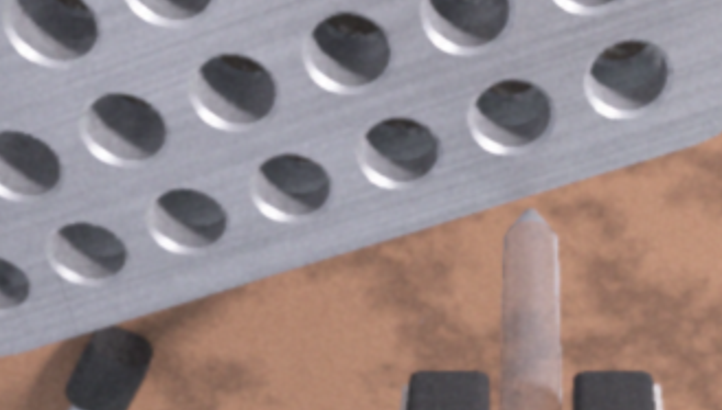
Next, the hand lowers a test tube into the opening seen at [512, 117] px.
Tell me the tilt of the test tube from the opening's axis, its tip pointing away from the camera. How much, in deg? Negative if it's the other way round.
1

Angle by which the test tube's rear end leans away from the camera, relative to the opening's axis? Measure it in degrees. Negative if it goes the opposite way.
-1

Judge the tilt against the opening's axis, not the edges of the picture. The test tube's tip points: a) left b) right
b

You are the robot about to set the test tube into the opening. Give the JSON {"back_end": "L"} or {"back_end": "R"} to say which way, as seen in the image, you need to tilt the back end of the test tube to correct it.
{"back_end": "R"}

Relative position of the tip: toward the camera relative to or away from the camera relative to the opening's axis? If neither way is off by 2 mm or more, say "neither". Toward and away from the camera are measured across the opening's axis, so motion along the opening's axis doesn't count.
Away

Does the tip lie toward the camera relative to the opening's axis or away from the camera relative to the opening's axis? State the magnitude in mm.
Away, 17 mm
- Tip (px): [530, 213]
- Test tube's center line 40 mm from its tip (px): [530, 390]
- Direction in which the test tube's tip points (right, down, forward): [0.00, -0.68, 0.73]
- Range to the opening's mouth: 18.5 cm
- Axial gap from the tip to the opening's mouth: 1 mm
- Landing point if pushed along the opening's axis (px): [530, 208]
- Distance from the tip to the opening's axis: 17 mm
